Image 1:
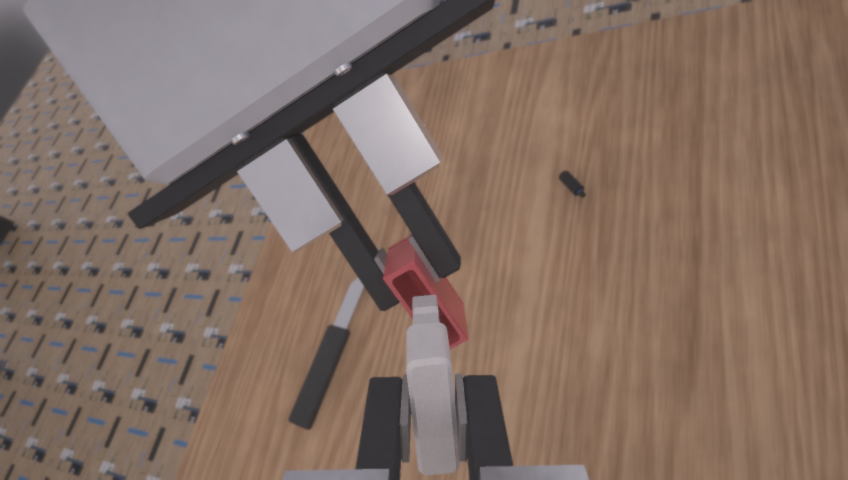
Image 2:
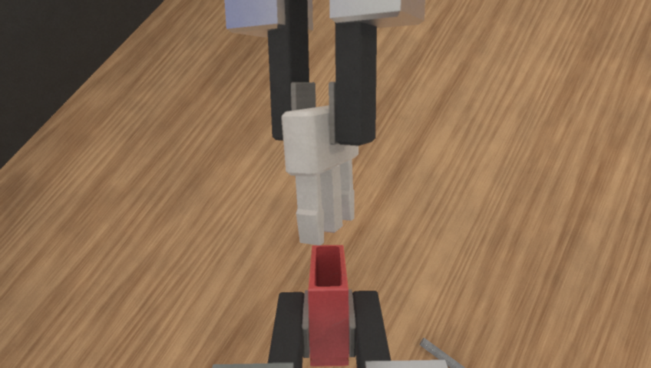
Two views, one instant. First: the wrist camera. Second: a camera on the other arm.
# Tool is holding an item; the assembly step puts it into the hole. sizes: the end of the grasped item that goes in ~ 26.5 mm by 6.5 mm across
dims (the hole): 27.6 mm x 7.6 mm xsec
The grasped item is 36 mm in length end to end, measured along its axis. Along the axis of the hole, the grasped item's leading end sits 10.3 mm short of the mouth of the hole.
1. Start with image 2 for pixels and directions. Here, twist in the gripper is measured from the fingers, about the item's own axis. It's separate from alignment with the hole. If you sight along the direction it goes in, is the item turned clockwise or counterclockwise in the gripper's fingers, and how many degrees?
Counterclockwise, 4 degrees
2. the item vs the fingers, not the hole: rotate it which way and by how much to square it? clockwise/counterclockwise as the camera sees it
clockwise, 4°
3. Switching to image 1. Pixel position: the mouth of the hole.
(426, 310)
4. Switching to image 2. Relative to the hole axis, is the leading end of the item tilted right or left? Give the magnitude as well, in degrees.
Right, 2°
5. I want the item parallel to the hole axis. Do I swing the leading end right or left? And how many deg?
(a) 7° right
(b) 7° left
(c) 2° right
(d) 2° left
d
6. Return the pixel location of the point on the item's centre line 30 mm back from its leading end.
(323, 127)
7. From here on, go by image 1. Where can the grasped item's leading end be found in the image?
(428, 334)
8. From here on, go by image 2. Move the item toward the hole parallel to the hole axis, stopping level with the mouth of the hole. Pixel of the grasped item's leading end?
(329, 262)
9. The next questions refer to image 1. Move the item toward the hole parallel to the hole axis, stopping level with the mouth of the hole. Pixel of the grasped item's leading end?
(428, 315)
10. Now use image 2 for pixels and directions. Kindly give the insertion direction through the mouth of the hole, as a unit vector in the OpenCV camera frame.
[0.01, 0.98, 0.22]
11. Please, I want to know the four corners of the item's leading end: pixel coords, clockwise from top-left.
(299, 242), (336, 216), (354, 218), (320, 245)
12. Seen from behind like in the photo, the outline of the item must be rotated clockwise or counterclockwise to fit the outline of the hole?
counterclockwise
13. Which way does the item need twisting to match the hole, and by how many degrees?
Counterclockwise, 27°
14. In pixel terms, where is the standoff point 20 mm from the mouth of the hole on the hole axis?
(327, 199)
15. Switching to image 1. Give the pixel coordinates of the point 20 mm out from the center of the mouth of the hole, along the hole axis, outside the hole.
(427, 349)
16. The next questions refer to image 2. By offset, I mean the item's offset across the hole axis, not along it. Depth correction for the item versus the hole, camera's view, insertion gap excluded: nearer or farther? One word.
nearer
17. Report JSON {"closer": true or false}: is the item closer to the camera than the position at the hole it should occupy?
{"closer": false}
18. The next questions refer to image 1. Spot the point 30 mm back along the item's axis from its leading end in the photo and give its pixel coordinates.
(433, 405)
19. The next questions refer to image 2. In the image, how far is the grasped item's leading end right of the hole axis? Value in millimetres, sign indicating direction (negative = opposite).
+0.5
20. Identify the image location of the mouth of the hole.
(328, 264)
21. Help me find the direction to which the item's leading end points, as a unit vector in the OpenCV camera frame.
[0.05, 0.97, 0.22]
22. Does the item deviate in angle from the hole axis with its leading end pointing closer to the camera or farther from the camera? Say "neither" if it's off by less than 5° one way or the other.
neither
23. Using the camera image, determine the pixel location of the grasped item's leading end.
(329, 229)
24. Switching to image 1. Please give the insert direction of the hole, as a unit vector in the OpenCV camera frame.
[-0.01, -0.36, 0.93]
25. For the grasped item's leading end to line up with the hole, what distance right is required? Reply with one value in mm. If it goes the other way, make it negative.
-0.4
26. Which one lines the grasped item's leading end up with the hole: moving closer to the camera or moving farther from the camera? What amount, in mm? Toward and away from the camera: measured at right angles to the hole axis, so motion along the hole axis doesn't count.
Closer, 1.5 mm
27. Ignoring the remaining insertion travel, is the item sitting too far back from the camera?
Yes.
